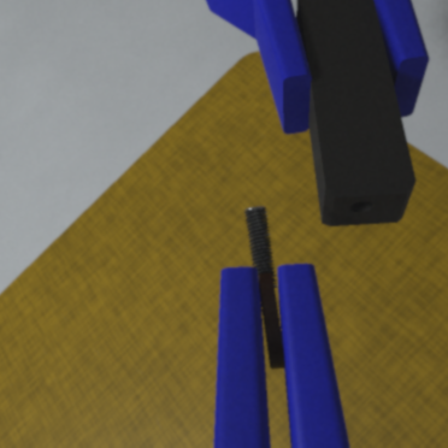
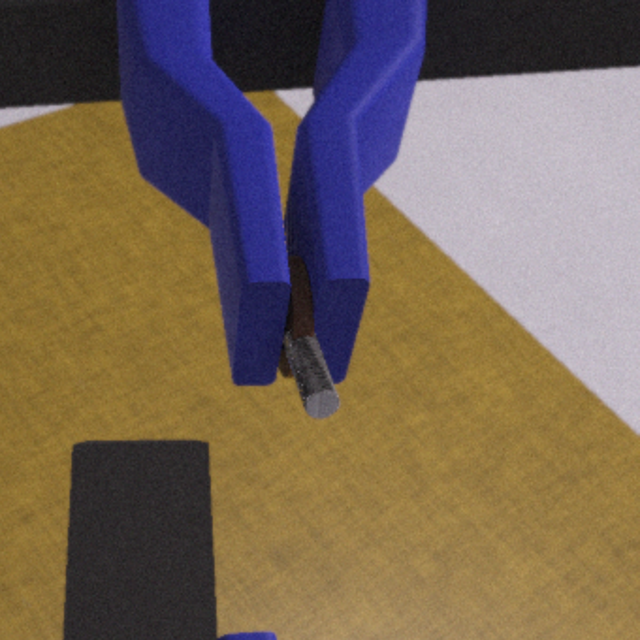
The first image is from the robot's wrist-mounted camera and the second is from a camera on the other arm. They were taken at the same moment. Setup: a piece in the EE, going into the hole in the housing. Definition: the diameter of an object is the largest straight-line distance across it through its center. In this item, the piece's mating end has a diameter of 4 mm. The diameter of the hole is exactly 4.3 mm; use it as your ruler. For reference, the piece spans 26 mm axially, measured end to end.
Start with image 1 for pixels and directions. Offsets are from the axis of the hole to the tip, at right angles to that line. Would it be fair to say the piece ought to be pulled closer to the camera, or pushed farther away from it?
pushed
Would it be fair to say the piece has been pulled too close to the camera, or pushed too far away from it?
pulled
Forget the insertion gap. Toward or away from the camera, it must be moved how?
Away from the camera
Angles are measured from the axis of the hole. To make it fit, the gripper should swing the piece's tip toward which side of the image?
Right
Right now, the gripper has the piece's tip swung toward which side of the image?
Left
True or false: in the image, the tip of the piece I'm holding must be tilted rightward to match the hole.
True
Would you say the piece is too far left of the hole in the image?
Yes
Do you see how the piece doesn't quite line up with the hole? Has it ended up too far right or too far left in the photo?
It's ended up too far left.
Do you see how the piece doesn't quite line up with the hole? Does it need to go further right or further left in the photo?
It needs to go further right.
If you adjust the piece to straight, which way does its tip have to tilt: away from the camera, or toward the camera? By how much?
Away from the camera, 17 degrees
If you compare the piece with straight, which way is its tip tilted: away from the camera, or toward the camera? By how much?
Toward the camera, 17 degrees
